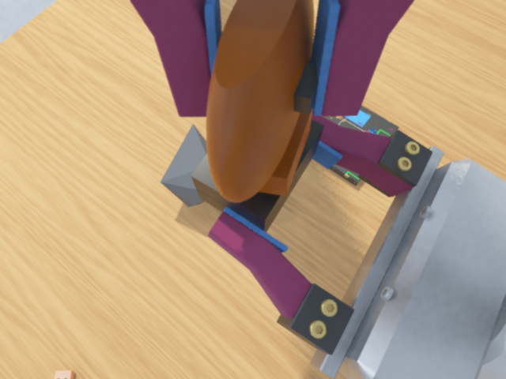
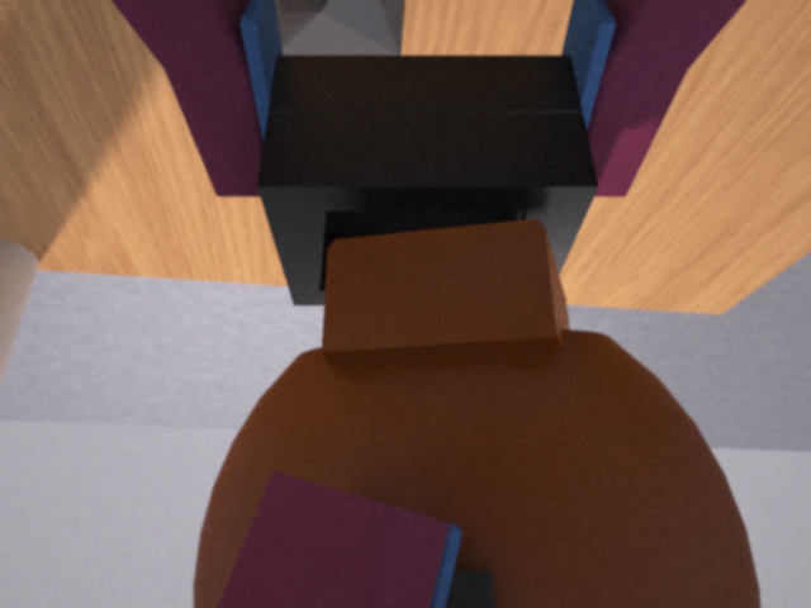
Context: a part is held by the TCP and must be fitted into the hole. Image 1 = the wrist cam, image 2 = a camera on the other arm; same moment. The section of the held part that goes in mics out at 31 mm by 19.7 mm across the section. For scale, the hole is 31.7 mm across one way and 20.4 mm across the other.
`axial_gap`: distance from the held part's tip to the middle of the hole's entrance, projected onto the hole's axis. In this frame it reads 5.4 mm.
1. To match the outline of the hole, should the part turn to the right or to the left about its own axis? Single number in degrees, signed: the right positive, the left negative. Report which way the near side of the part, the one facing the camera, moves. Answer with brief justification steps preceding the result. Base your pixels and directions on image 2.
Across its tip, its midline runs from [337, 276] to [558, 256]
Matched to the hole, that would run from [332, 266] to [555, 267]
So it's rolled about 12° to the left
Answer: 12
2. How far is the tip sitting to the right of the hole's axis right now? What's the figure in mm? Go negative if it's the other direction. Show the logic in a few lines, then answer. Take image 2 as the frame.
Tip at [444, 266], hole at [423, 255]
Gap along the axis ≈ 5.4 mm
Pushed straight in, it lands at [442, 232]
Its miss has a component of 20.1 px to the right
Scale that way ≈ 7.3 px/mm
Offset = 20.1 / 7.3 = 2.8 mm
Answer: 2.8
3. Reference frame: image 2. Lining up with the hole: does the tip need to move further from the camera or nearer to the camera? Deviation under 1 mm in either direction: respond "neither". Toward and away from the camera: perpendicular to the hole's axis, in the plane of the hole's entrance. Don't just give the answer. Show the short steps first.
Image 2: tip at [444, 266], hole at [423, 255]
Image 1: tip at [269, 156], hole at [259, 150]
Let g be the gap along the axis, d the offset away from image 2's camera, and s the offset to the right in image 2
s ≈ 2.7 mm
In image 2 it looks 1.6 mm out along the axis: 0.83 g + 0.55 d - 0.01 s = 1.6
In image 1 it looks 3.6 mm across the axis (right is positive): -0.9 d - 0.44 s = 3.6
Solving: g = 5.5 mm, d = -5.3 mm
Answer: further
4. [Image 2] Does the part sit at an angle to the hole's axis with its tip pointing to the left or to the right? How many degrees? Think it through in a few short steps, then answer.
Tip at [444, 266]
30 mm back along its center line: [451, 512]
If it were straight, that would be at [455, 509]
The difference has a component of 3.6 px to the left
At about 9.45 px/mm, that's 3.6 / 9.45 = 0.4 mm
Its tail end leans asin(0.4 / 30) = 1° that way, so its tip points to the right
Answer: 1° right
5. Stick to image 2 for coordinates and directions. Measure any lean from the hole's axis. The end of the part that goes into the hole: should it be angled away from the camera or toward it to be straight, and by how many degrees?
Away from the camera, 5°
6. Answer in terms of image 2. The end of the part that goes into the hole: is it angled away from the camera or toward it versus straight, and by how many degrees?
Toward the camera, 5°
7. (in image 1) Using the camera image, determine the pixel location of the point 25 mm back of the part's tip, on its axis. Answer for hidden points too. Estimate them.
[267, 112]
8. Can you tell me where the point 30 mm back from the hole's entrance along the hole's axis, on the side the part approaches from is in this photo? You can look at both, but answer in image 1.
[260, 101]
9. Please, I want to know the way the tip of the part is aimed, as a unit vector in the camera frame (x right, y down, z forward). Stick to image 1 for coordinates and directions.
[0.08, 0.41, 0.91]
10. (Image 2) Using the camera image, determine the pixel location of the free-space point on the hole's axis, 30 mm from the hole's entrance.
[428, 469]
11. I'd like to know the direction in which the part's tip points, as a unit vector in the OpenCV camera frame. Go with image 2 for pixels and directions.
[0.01, -0.91, 0.42]
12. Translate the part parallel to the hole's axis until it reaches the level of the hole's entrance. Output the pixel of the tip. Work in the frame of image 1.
[269, 162]
